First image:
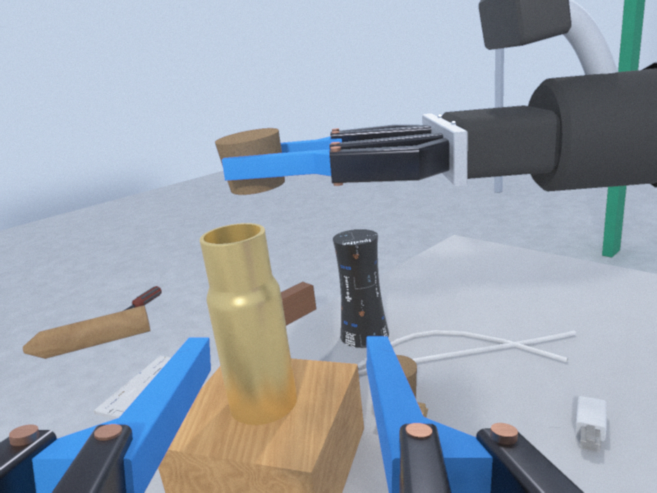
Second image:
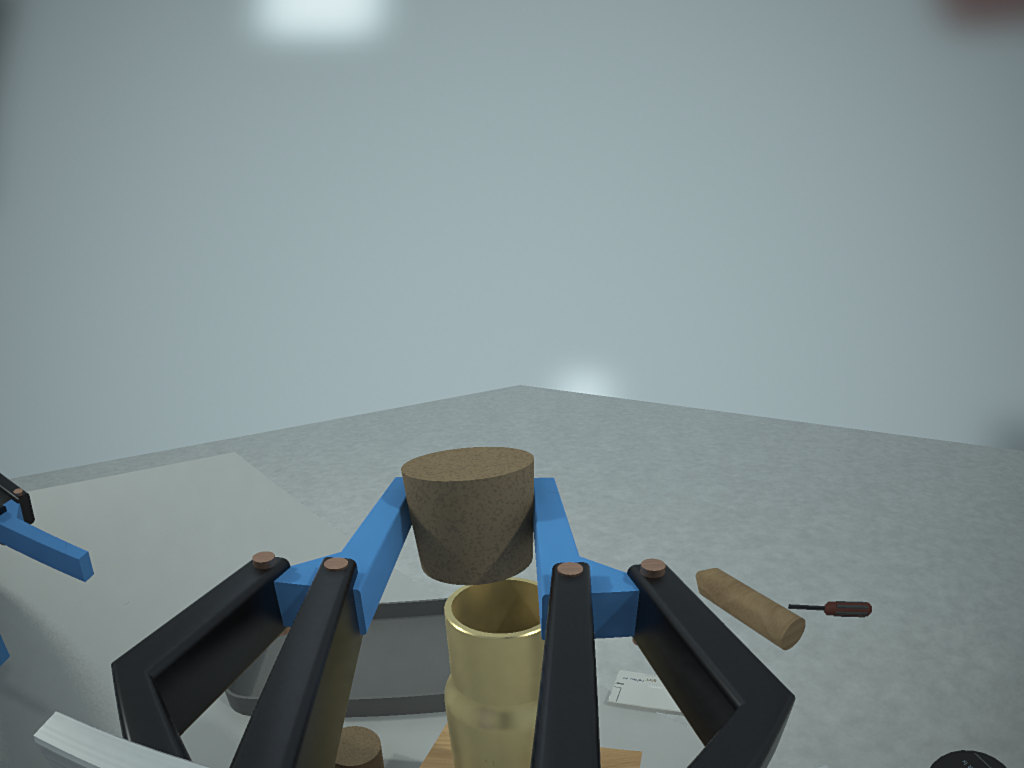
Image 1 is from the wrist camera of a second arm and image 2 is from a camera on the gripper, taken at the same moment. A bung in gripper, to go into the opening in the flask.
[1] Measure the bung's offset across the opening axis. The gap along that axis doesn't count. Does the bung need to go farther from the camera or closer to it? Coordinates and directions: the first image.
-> Farther from the camera, by 9.4 mm.
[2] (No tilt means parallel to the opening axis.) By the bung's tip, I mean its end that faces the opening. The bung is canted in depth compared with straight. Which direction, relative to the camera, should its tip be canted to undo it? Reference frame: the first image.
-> Toward the camera
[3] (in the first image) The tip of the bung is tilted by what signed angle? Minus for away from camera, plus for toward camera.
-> -2°
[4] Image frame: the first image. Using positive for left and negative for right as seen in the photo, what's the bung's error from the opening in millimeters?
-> -18.4 mm
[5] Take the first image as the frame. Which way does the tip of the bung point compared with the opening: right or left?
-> Right
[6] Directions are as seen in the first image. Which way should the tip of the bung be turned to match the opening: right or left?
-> Left
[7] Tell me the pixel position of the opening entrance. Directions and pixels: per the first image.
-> (232, 233)
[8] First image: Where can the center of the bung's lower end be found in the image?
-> (258, 185)
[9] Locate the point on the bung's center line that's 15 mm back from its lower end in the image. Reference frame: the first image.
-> (252, 158)
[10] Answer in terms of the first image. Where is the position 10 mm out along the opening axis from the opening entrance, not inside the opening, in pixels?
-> (229, 216)
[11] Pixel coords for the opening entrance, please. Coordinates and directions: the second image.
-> (502, 604)
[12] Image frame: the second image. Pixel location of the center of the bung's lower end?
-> (477, 559)
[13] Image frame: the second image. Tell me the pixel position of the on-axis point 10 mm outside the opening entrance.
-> (501, 578)
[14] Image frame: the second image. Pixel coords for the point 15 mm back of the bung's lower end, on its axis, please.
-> (471, 507)
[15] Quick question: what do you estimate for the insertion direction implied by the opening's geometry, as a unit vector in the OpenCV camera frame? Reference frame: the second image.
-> [0.03, 0.99, 0.16]
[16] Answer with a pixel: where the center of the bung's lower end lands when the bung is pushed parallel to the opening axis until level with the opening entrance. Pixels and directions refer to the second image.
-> (482, 640)
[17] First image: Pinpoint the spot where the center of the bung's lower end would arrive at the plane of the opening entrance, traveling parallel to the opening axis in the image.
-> (265, 233)
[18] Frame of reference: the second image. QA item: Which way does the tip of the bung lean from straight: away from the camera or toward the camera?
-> The tip leans 3° toward the camera.
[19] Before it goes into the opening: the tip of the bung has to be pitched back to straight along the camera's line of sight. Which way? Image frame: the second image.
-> Away from the lens
